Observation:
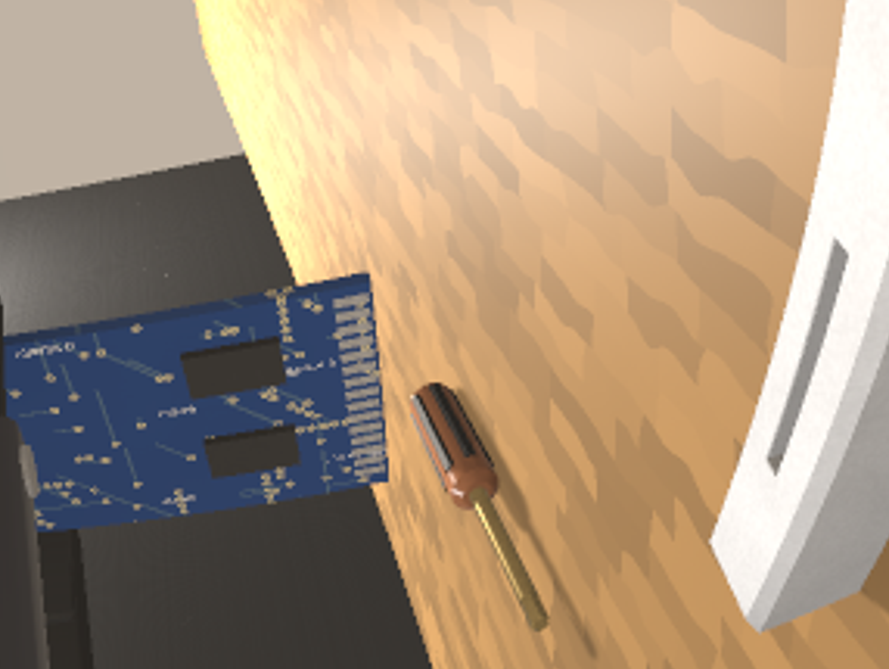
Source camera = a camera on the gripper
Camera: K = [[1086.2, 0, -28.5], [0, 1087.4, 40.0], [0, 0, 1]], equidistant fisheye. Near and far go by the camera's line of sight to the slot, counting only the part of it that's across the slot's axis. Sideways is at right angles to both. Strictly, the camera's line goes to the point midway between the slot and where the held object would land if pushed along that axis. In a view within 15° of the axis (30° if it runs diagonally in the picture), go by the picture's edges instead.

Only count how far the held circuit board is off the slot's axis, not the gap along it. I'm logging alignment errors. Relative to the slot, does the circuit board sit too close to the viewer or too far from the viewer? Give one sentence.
It sits too far from the viewer.
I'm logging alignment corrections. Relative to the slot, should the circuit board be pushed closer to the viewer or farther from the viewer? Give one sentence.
It should be pushed closer to the viewer.
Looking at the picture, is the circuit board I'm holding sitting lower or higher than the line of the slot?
higher
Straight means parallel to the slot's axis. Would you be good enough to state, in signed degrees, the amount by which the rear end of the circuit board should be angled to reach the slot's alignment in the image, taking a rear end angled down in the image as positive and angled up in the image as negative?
+2°
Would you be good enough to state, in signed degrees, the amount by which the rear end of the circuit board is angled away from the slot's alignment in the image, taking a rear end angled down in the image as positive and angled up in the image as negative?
-2°
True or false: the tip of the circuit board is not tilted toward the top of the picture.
True
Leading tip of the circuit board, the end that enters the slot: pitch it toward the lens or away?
Away
